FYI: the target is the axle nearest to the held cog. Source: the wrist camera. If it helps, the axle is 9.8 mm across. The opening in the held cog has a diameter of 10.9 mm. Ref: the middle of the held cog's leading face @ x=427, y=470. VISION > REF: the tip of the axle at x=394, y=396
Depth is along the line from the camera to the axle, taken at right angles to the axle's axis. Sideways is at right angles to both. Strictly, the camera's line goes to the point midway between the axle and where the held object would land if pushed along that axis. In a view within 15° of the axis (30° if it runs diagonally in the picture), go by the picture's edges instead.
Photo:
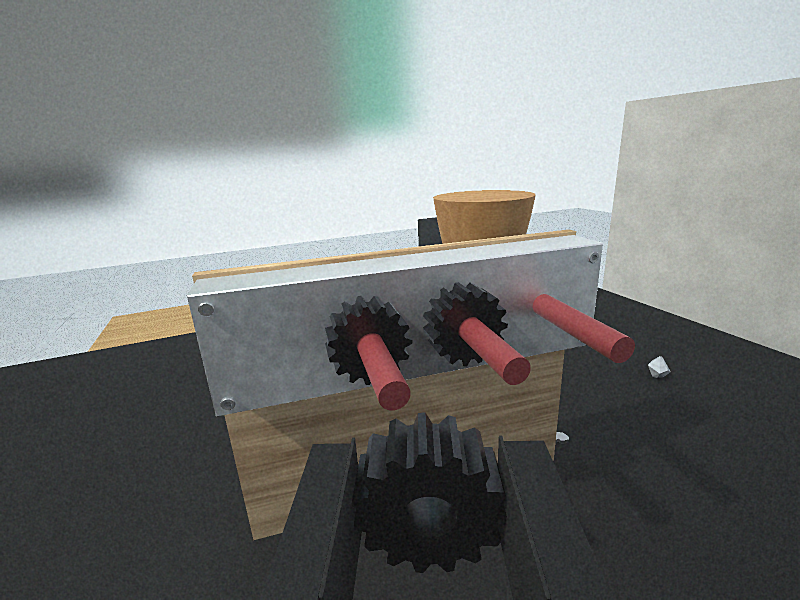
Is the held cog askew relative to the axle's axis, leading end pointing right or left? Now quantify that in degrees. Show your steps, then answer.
Leading end at x=427, y=470
10 mm back along its center line: x=428, y=506
If it were straight, that would be at x=443, y=504
The difference has a component of 14.2 px left
At about 4.91 px/mm, that's 14.2 / 4.91 = 2.9 mm
Its tail end leans asin(2.9 / 10) = 17° that way, so its leading end points right
Answer: Right, 17°
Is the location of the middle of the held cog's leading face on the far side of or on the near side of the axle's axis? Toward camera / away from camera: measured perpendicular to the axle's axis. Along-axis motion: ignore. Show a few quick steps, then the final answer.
Leading end at x=427, y=470, axle at x=394, y=396
Gap along the axis ≈ 28.9 mm
Pushed straight on, it lands at x=394, y=400
Its miss has a component of 4.2 px to the far side
Scale that way ≈ 2.83 px/mm
Offset = 4.2 / 2.83 = 1.5 mm
Answer: Far side
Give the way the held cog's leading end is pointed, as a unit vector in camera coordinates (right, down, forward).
[0.04, -0.35, 0.94]
